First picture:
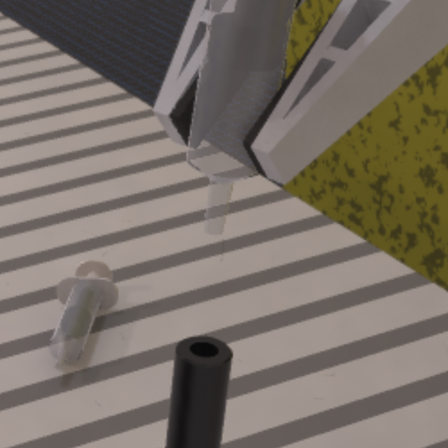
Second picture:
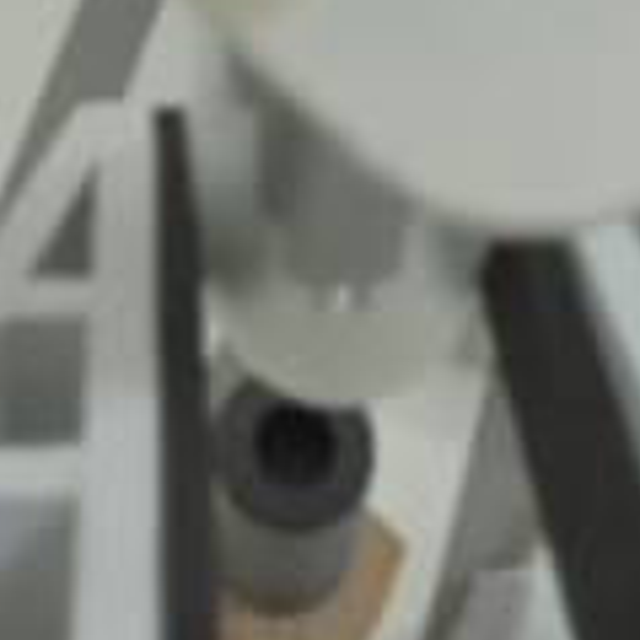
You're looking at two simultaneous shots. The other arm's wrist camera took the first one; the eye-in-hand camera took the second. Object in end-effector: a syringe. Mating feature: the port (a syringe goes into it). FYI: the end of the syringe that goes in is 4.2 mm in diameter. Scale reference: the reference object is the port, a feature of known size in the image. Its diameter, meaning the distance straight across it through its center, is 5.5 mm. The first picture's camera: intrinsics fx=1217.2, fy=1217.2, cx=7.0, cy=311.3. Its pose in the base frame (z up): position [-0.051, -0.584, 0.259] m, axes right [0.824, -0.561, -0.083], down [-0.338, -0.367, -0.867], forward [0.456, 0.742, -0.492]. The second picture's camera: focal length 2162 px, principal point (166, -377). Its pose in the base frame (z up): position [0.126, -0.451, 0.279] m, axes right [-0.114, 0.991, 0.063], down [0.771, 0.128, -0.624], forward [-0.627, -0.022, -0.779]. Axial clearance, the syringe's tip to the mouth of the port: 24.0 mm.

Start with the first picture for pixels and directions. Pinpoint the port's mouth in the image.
(204, 349)
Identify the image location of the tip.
(213, 230)
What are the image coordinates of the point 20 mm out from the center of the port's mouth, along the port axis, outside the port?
(215, 253)
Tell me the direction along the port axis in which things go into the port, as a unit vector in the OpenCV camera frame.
[-0.02, 0.86, 0.50]
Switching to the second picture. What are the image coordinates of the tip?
(332, 333)
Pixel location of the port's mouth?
(294, 444)
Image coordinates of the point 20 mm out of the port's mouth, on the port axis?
(308, 352)
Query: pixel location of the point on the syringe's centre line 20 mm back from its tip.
(342, 224)
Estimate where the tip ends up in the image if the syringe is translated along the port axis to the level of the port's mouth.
(313, 446)
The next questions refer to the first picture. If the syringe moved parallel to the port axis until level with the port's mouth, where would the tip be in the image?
(199, 346)
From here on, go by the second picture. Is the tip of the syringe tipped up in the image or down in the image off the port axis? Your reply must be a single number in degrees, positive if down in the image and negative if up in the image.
-3
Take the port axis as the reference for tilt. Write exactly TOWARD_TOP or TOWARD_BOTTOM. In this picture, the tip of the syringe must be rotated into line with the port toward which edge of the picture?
TOWARD_BOTTOM
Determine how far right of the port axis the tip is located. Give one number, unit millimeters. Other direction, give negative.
+1.2
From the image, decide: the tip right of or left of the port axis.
Right
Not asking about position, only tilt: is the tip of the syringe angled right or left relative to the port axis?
Right
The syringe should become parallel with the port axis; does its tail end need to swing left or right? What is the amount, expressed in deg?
2° right
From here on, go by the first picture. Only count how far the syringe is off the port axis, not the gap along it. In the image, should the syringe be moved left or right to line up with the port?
Right
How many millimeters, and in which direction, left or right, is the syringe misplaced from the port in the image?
0.8 mm, left
